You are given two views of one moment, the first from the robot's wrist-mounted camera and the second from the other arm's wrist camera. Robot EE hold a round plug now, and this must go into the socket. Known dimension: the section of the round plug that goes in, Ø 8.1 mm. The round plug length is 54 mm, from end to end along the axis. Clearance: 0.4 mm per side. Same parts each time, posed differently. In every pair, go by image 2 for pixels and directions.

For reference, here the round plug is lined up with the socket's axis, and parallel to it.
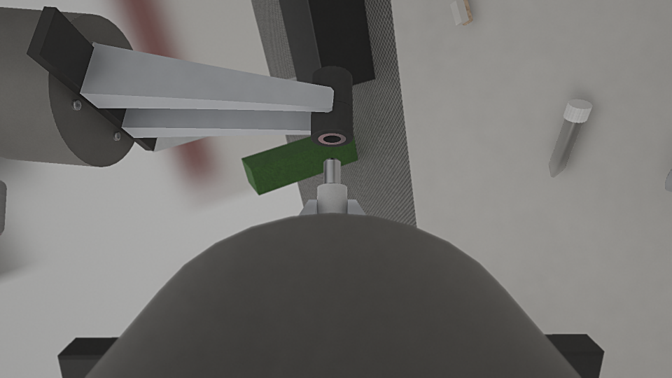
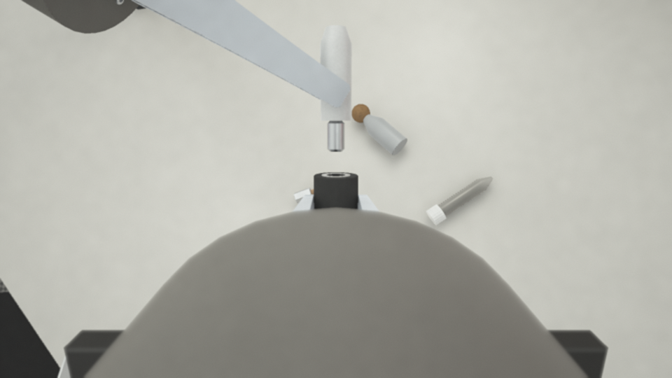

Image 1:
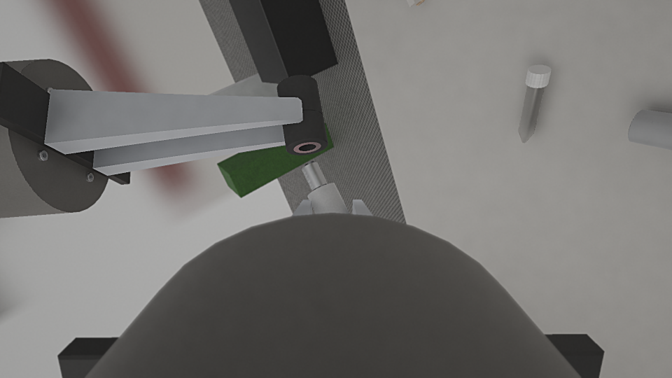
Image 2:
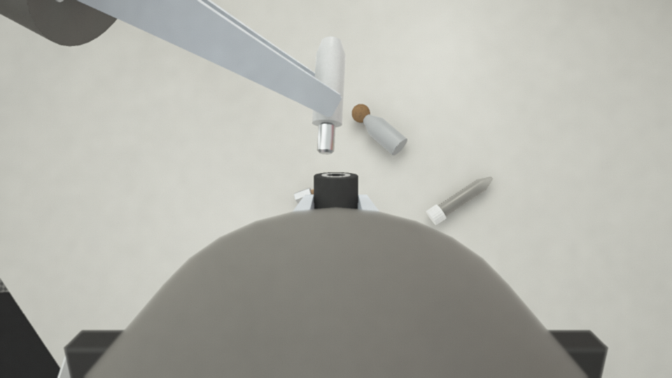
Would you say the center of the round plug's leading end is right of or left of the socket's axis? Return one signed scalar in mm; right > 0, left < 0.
-5
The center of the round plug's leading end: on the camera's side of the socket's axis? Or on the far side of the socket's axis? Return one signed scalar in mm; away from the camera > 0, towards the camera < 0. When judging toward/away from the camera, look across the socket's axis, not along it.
-1
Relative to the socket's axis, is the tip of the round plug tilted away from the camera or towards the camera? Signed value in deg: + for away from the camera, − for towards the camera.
-16
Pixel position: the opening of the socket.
(336, 175)
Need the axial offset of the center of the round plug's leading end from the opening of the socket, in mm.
10 mm

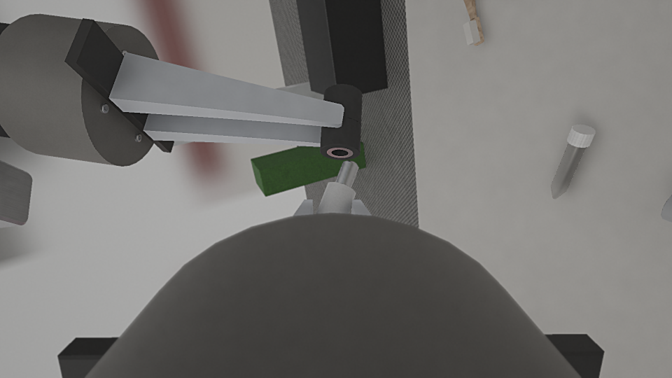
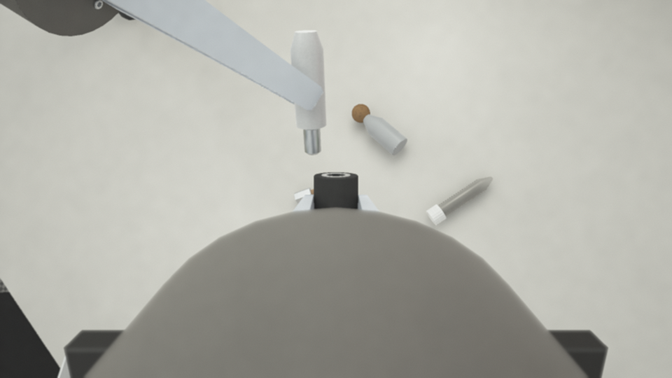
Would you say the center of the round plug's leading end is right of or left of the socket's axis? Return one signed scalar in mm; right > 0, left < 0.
-11
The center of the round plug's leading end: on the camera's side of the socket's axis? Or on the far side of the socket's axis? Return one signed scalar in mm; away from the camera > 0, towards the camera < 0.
6
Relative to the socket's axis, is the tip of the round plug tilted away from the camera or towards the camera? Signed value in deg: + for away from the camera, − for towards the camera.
17
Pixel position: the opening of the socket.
(336, 175)
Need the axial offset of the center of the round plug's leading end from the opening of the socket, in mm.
10 mm

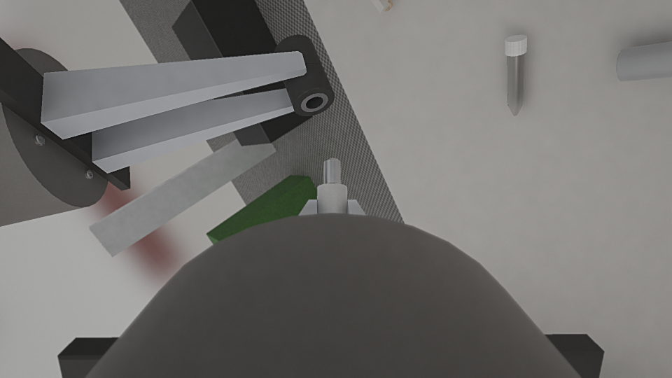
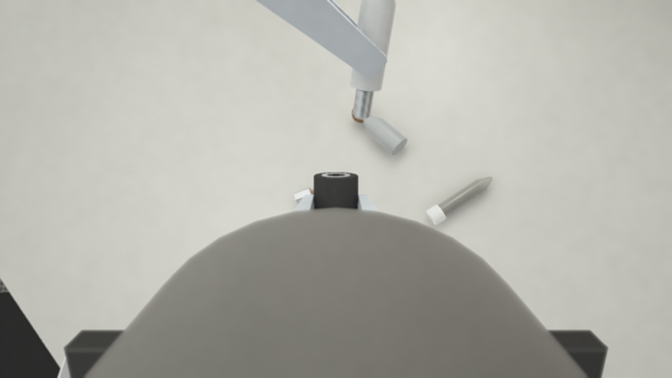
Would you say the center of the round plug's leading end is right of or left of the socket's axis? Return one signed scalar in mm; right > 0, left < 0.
11
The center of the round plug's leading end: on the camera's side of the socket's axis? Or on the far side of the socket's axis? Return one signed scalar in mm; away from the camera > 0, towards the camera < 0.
0
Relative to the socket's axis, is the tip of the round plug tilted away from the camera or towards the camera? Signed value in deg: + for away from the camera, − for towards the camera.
19
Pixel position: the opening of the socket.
(336, 175)
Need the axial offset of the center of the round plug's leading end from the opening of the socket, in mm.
27 mm

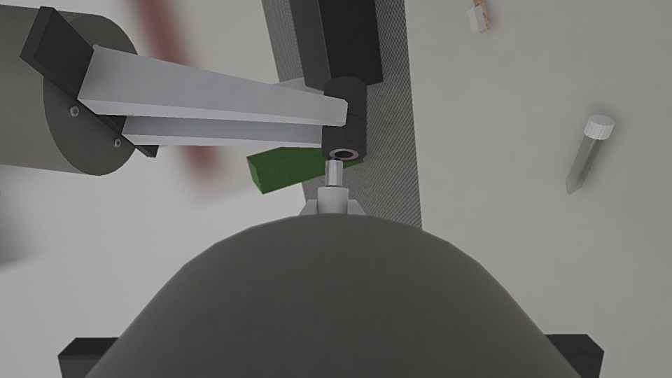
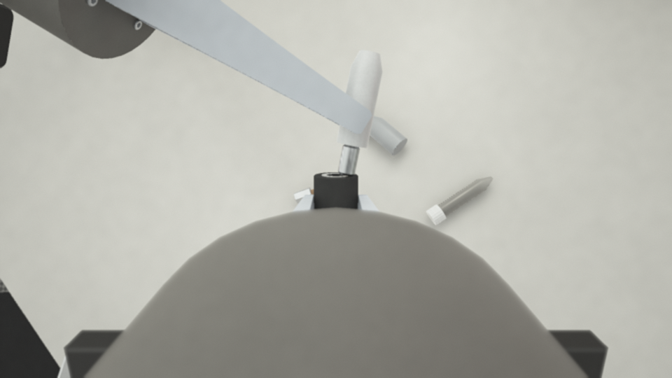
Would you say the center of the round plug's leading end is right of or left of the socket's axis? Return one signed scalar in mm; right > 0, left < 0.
5
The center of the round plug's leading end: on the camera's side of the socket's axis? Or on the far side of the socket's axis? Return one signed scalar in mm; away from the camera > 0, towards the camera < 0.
-4
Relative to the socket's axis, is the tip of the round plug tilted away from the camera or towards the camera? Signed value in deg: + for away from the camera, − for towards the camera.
1
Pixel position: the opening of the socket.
(336, 175)
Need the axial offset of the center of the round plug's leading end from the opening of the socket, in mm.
1 mm

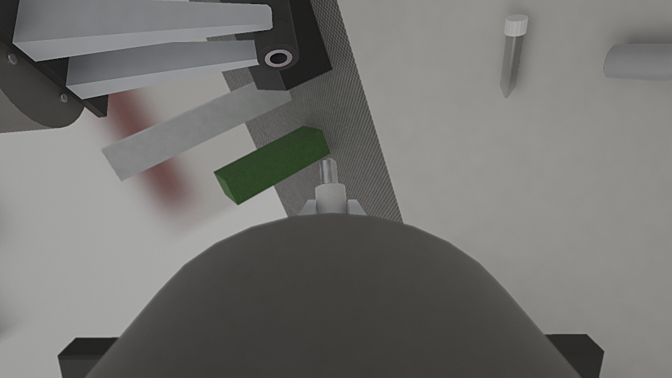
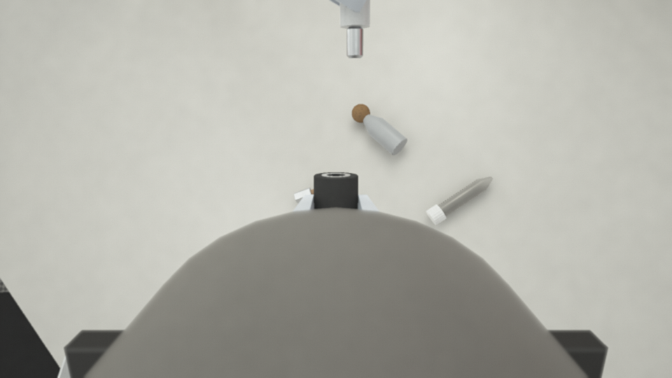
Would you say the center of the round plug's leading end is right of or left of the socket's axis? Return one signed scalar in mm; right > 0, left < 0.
9
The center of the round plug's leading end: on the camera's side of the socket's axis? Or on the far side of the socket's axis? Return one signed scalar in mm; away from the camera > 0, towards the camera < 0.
15
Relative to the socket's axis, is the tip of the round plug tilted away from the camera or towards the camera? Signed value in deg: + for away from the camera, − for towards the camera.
6
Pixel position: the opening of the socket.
(336, 175)
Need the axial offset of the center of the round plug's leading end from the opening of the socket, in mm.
55 mm
